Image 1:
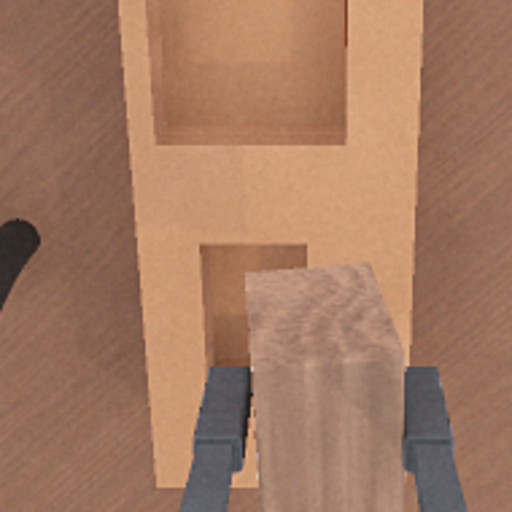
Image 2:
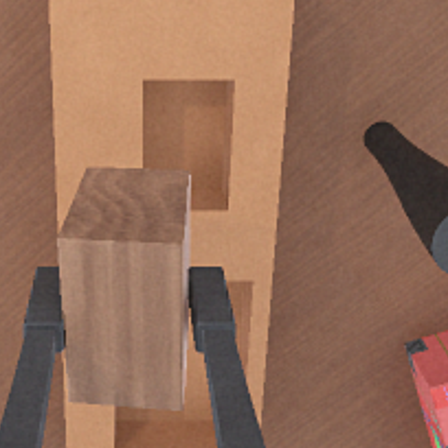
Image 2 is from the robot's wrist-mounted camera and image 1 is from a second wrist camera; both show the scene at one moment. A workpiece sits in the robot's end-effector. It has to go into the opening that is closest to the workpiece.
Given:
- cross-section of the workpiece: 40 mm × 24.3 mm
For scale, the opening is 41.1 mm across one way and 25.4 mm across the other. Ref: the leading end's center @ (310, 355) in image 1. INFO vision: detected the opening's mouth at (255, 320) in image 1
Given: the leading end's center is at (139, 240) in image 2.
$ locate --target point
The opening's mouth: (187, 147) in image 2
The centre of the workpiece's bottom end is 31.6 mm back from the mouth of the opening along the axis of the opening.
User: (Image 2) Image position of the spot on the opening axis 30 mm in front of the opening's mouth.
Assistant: (197, 197)

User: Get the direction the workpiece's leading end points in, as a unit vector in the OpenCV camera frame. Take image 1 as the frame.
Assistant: [-0.12, -0.31, 0.94]

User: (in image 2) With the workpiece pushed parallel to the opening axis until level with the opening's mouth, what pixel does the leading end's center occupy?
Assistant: (138, 181)

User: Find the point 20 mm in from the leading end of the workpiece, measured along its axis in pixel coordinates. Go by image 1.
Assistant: (322, 418)

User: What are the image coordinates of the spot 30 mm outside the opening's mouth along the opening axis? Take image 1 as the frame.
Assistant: (244, 396)

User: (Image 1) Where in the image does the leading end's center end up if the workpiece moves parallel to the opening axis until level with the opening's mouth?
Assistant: (312, 279)

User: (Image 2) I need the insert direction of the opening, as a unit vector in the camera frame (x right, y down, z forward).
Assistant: [0.00, -0.31, 0.95]

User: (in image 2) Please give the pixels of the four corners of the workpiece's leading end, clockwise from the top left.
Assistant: (89, 168), (187, 171), (187, 309), (96, 304)

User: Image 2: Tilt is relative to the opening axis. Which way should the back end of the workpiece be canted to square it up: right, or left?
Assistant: It should be canted right.

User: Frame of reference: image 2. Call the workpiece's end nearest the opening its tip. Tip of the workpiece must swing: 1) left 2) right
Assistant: 1

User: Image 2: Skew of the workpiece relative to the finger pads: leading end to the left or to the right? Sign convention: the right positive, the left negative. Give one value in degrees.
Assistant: +7

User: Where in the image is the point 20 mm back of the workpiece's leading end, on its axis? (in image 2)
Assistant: (129, 291)

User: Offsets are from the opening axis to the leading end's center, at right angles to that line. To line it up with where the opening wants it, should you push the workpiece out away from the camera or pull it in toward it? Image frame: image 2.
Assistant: Pull in

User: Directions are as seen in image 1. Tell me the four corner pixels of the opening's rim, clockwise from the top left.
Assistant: (199, 243), (307, 243), (308, 391), (207, 391)

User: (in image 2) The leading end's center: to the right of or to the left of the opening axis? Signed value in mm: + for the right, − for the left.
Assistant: -15

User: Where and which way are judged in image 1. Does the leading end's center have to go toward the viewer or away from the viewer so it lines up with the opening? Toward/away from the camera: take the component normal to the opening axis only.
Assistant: Away
